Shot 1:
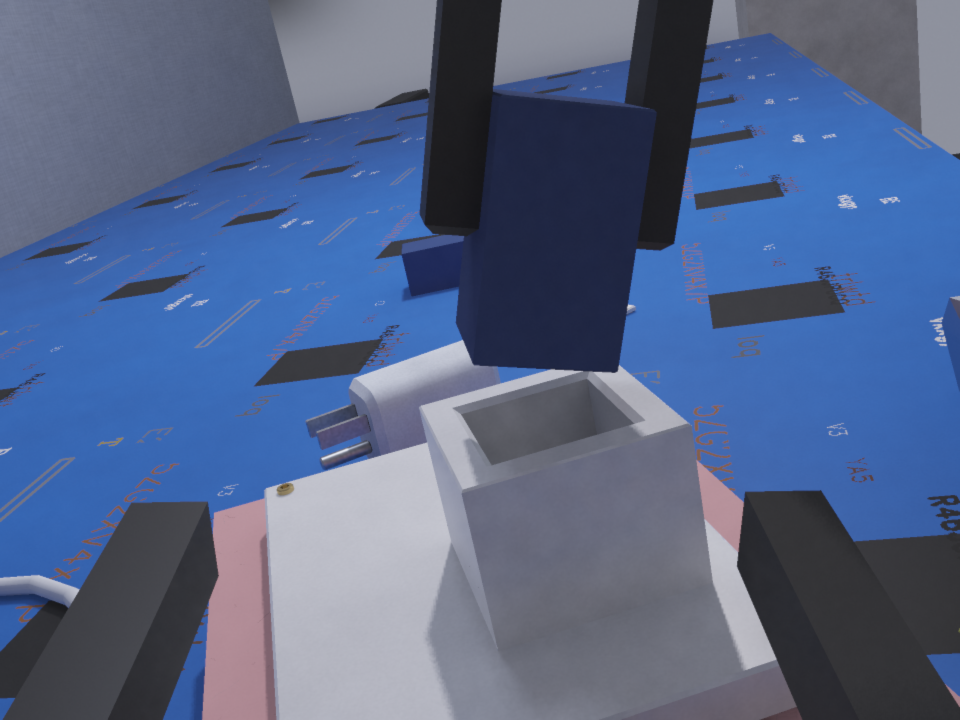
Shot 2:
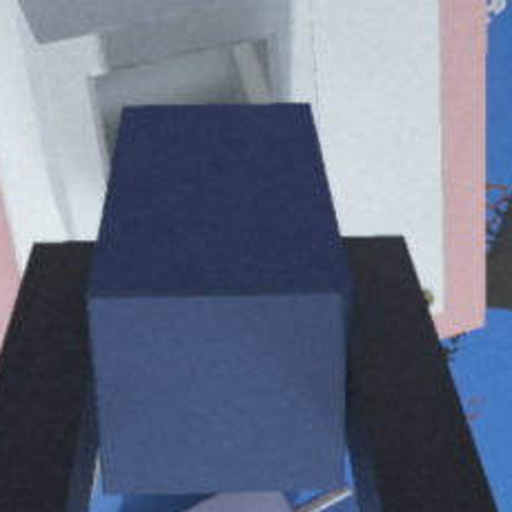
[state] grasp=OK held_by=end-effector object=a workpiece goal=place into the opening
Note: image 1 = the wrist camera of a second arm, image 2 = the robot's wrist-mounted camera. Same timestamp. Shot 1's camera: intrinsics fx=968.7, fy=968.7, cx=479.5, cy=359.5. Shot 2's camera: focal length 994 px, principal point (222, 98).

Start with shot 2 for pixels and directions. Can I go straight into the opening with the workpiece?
No. Swing the workpiece's tail end 17 deg right, pivoting on its tip. Twist it 5 deg counterclockwise, as seen from its tail end. Move the workpiece 1 mm up in the image. Then push it straight in.
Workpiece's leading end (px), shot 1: (532, 347)
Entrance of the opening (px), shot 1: (542, 413)
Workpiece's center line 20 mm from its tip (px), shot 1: (545, 236)
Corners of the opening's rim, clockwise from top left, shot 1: (459, 408), (586, 372), (636, 419), (492, 461)
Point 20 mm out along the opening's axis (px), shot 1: (522, 309)
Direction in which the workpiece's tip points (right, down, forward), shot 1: [-0.10, 0.95, 0.30]
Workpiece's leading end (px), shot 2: (217, 185)
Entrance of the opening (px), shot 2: (195, 140)
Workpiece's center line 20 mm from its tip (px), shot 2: (219, 267)
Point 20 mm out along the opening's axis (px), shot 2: (239, 202)
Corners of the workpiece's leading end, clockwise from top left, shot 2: (122, 104), (310, 101), (306, 260), (132, 263)
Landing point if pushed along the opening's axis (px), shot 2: (192, 148)
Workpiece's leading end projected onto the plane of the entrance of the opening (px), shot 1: (544, 410)
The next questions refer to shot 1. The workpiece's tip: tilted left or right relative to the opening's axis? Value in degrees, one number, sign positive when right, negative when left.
-17
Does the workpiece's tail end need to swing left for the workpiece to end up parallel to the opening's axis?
Yes
